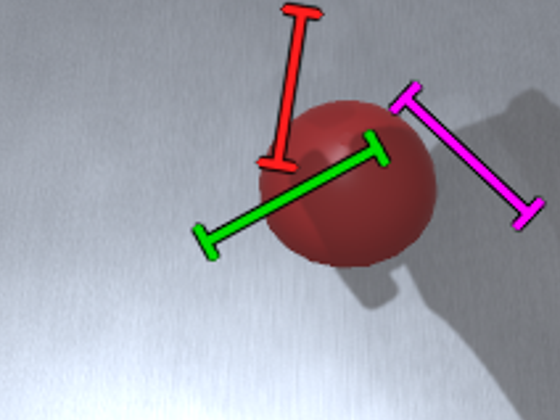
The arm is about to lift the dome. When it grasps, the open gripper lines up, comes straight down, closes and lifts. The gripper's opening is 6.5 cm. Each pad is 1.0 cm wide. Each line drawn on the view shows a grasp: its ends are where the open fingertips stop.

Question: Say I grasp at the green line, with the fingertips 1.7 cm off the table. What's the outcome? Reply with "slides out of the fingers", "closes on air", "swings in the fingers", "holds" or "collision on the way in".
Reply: collision on the way in
